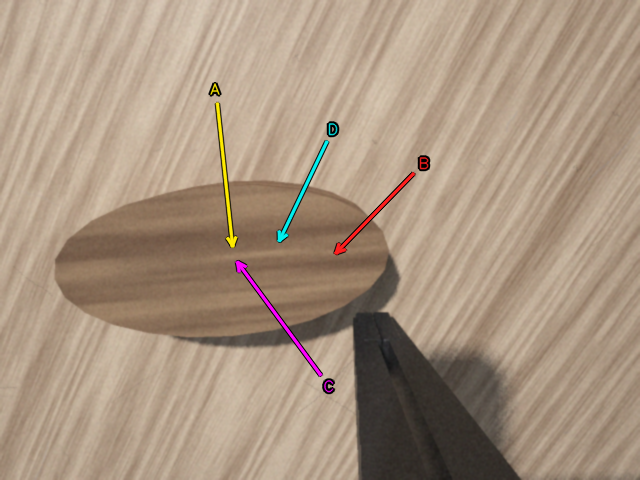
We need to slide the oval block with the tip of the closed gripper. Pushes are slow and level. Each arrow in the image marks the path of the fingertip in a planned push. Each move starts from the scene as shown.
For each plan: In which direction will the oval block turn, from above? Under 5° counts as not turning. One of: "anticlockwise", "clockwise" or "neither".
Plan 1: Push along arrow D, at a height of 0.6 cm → clockwise
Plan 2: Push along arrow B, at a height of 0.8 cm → clockwise
